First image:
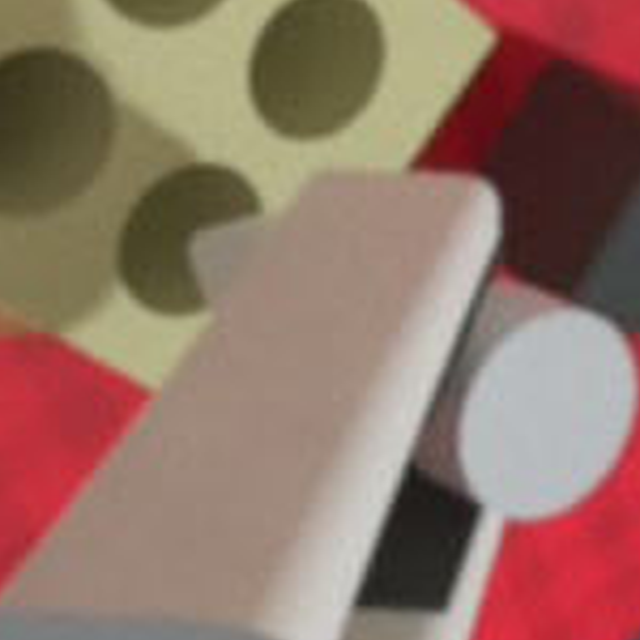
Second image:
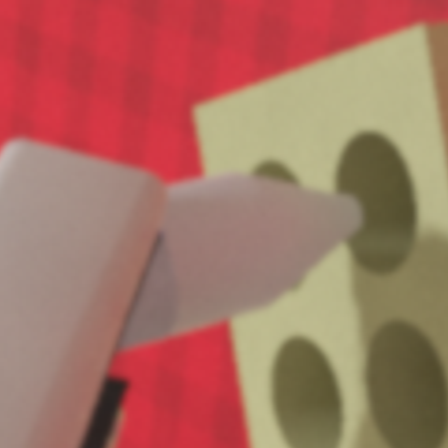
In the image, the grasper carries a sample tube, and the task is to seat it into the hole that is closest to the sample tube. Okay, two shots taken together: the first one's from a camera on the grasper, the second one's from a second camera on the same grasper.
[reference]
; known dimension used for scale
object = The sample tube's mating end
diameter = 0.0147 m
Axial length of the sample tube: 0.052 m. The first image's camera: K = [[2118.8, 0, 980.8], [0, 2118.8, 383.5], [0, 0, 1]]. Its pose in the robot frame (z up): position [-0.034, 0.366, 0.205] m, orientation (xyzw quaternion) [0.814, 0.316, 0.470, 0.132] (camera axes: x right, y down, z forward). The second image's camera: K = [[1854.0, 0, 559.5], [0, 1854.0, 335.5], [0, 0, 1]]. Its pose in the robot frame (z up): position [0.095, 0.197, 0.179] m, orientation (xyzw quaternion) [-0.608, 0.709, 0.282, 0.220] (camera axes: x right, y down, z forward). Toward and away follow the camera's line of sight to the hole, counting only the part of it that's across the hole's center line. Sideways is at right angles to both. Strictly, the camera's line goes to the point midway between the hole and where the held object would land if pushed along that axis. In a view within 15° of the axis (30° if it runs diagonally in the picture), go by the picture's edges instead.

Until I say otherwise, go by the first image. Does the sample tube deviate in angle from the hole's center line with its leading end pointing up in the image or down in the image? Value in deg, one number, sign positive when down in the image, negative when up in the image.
3
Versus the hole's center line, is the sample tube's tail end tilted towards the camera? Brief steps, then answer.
If it were straight, the sample tube would be seen about 40° from end-on
It's seen about 34° from end-on
Its tail end leans 40 - 34 = 6° towards the camera, so its leading end points away from the camera
Answer: yes
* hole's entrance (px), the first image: (193, 240)
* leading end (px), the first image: (206, 247)
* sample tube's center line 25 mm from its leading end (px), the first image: (358, 322)
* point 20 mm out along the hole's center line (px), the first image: (321, 318)
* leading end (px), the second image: (352, 212)
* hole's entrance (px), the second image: (374, 203)
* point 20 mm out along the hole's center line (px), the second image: (213, 222)
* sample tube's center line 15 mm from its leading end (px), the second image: (231, 244)
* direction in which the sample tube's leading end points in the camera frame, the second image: [0.77, -0.26, 0.59]
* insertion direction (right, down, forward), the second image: [0.76, -0.15, 0.63]
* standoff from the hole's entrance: 3.0 mm
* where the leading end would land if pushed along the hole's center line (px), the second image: (375, 209)
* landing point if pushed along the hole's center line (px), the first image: (188, 236)
